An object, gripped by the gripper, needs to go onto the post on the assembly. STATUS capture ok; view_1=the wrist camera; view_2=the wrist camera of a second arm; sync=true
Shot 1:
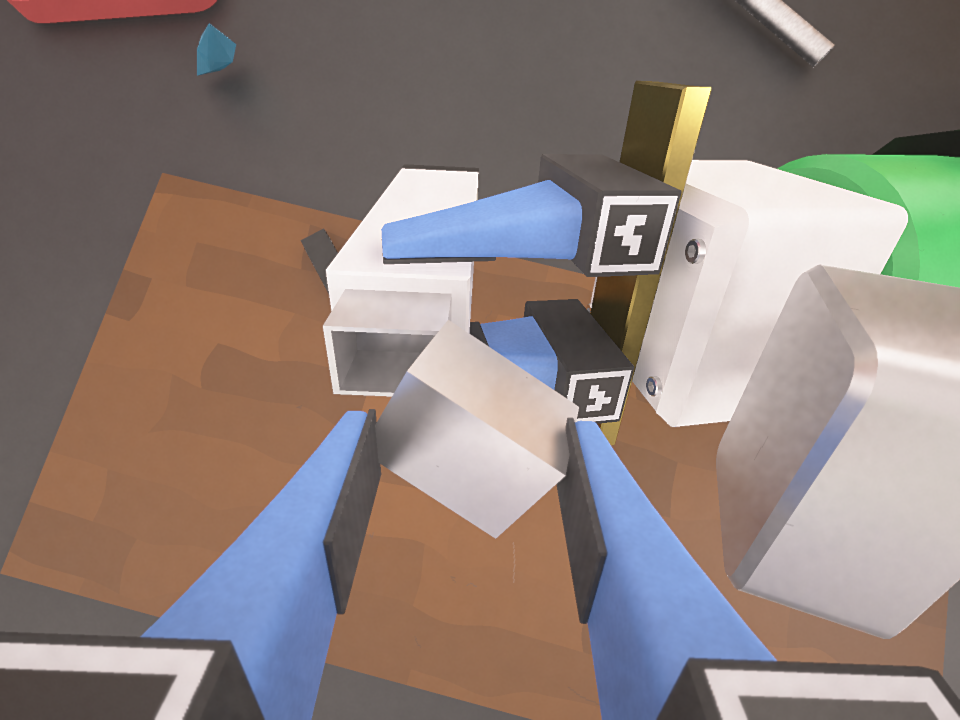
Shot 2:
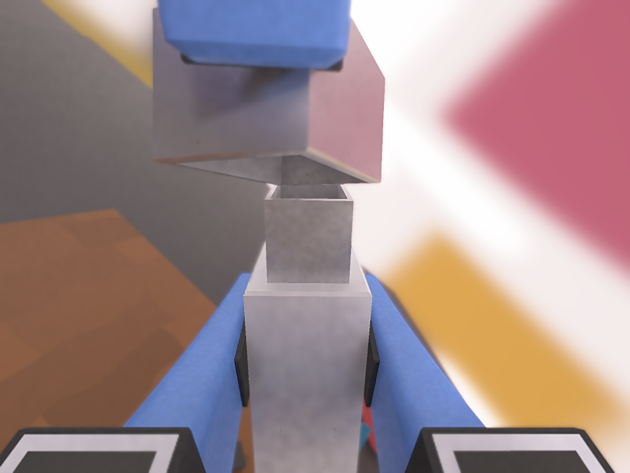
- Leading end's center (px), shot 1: (486, 399)
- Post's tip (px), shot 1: (387, 364)
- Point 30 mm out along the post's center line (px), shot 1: (345, 491)
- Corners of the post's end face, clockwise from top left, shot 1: (322, 325), (446, 331), (445, 398), (333, 393)
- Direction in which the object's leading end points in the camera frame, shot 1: [0.29, -0.50, 0.82]
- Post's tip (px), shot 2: (309, 188)
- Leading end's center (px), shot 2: (287, 174)
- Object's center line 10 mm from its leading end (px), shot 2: (289, 100)
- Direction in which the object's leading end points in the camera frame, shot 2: [-0.03, 1.00, 0.05]
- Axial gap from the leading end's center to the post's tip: 5.3 mm
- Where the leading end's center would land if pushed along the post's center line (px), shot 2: (288, 212)
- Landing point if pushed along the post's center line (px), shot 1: (486, 381)

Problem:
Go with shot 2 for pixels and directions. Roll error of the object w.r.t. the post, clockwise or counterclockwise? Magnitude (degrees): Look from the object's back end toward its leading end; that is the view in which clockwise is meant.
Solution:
Clockwise, 27°

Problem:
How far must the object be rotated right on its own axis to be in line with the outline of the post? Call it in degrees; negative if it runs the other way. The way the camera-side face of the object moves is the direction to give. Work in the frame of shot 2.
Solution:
27

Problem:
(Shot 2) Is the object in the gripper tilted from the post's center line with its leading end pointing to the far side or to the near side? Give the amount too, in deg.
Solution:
Near side, 16°

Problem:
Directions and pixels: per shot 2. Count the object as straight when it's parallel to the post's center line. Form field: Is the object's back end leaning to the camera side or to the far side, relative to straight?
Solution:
The back end leans 16° to the far side.

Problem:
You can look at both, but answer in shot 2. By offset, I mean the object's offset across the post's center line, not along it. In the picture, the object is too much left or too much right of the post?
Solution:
Too much left

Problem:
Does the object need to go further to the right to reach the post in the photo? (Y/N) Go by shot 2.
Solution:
Y

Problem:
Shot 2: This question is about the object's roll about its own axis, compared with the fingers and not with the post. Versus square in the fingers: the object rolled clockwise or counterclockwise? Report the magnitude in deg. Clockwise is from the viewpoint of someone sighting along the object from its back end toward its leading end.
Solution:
Clockwise, 27°

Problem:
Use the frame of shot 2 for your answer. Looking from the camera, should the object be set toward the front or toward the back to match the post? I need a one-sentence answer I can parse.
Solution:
It should be set toward the back.

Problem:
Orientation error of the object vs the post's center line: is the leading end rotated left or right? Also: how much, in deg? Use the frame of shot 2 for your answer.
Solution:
Left, 1°
